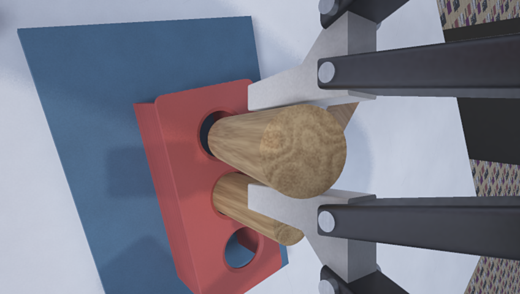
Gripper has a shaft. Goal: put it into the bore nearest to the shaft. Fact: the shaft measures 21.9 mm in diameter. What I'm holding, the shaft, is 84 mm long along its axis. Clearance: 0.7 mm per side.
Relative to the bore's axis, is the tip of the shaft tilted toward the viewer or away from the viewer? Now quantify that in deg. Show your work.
If it were straight, the shaft would be seen about 33° from end-on
It's seen about 12° from end-on
Its rear end leans 33 - 12 = 21° toward the viewer, so its tip points away from the viewer
Answer: Away, 21°

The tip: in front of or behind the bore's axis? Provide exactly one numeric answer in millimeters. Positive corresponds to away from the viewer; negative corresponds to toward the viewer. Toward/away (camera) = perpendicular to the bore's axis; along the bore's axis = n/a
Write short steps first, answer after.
Tip at [230, 139], bore at [222, 134]
Gap along the axis ≈ 4.1 mm
Pushed straight in, it lands at [225, 138]
Its miss has a component of 4.3 px away from the viewer
Scale that way ≈ 1.74 px/mm
Offset = 4.3 / 1.74 = 2.5 mm
Answer: +2.5

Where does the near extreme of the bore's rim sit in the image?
[201, 130]

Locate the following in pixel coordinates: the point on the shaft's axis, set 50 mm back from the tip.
[261, 144]

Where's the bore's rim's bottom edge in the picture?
[218, 157]

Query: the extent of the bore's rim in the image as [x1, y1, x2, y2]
[200, 110, 241, 157]

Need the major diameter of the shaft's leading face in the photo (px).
45 px

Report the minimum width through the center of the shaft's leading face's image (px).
44 px

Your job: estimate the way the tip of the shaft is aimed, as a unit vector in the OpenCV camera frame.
[-0.29, -0.06, 0.95]

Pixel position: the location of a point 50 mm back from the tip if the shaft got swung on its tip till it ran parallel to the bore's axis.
[305, 152]
